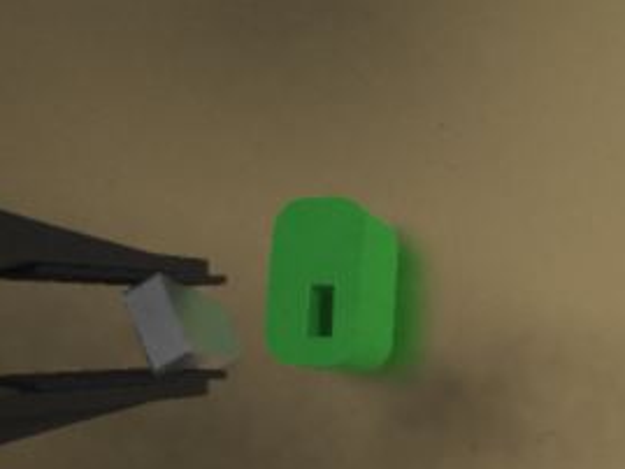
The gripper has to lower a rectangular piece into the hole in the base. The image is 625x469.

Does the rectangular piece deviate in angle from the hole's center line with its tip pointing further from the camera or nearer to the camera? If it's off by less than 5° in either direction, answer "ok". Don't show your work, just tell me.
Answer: Further
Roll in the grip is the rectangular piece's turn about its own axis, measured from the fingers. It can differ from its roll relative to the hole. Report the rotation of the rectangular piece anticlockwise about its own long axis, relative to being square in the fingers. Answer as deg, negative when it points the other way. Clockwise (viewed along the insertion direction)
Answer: +26
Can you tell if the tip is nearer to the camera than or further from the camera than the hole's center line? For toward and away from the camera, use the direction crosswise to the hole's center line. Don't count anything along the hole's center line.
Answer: Further
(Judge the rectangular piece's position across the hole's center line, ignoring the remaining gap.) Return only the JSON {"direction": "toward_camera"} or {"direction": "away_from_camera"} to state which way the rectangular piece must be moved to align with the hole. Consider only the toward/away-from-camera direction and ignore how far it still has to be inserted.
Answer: {"direction": "toward_camera"}
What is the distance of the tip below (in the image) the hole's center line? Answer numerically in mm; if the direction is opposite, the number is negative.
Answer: +11.7
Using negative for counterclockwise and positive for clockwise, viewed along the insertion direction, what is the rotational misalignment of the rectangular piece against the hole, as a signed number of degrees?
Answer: -28°
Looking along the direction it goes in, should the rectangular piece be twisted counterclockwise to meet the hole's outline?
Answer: No.
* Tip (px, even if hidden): (219, 334)
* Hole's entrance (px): (319, 311)
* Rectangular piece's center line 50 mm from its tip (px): (176, 327)
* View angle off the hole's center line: 26°
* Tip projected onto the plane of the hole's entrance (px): (290, 347)
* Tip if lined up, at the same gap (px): (253, 291)
